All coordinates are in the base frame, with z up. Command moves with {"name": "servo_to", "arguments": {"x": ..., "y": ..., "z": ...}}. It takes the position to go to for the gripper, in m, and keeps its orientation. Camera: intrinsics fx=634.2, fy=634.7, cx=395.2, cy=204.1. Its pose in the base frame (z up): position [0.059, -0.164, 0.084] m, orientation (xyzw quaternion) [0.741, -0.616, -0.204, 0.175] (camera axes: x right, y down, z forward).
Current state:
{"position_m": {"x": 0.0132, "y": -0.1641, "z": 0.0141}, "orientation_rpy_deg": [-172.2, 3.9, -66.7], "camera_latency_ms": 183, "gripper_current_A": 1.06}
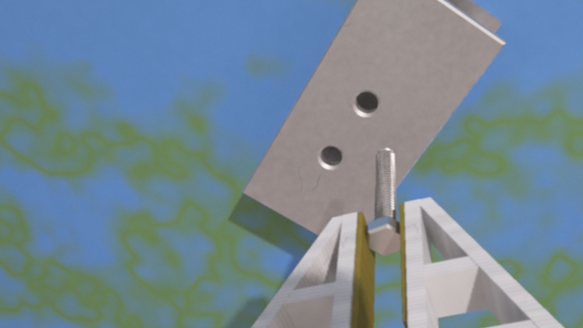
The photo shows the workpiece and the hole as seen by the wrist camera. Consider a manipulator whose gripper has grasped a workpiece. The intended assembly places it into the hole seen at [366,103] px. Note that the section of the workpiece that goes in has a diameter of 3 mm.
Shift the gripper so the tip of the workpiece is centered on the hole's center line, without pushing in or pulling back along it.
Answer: {"name": "servo_to", "arguments": {"x": 0.0134, "y": -0.1588, "z": 0.0141}}
